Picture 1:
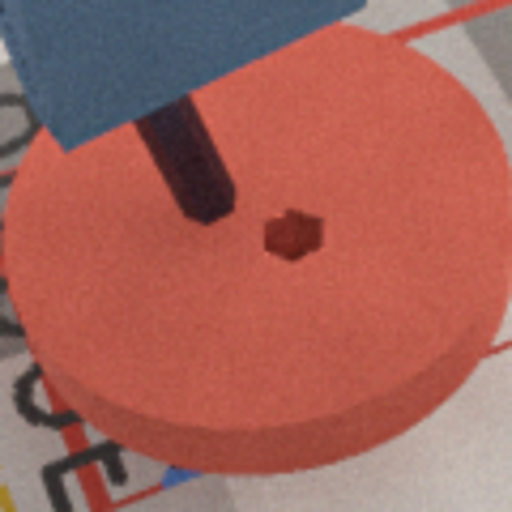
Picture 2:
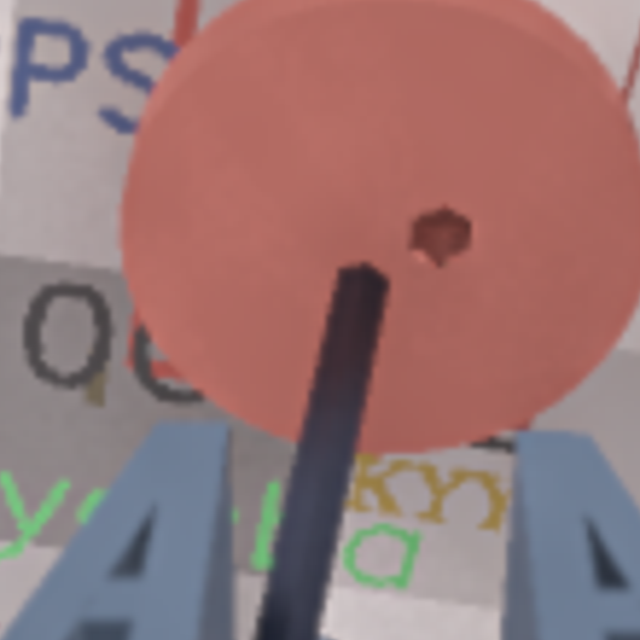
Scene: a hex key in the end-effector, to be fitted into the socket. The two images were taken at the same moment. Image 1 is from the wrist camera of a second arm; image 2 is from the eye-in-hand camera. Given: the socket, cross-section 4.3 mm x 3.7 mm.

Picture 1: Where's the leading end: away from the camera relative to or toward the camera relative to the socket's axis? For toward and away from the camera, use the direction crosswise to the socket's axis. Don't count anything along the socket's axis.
Away

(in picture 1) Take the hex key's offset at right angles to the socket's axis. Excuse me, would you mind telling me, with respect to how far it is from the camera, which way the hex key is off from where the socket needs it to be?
Too far from the camera

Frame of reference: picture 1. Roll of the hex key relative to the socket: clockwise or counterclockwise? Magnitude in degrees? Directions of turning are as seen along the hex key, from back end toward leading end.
Clockwise, 7°

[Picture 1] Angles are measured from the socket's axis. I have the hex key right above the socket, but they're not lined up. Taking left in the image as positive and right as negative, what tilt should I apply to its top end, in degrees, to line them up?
-10°

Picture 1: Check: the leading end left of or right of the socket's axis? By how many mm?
Left, 5 mm

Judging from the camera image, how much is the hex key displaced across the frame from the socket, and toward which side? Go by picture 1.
5 mm toward the left

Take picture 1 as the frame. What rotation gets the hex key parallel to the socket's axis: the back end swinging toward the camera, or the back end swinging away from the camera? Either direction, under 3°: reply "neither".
Toward
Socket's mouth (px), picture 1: [293, 234]
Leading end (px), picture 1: [212, 205]
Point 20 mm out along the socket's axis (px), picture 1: [258, 29]
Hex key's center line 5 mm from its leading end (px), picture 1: [187, 157]
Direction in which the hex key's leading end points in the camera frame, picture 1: [0.22, 0.63, 0.75]
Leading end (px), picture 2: [362, 282]
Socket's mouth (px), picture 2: [441, 236]
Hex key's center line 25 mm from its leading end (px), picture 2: [299, 575]
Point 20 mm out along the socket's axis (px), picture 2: [454, 424]
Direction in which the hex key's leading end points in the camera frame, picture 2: [0.14, -0.77, 0.62]
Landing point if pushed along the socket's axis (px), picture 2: [362, 278]
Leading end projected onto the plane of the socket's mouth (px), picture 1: [213, 209]

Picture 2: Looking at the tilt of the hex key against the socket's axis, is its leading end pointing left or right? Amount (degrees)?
Right, 8°

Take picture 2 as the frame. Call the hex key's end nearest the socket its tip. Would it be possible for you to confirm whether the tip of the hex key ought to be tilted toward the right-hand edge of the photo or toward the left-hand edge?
It ought to be tilted toward the left-hand edge.
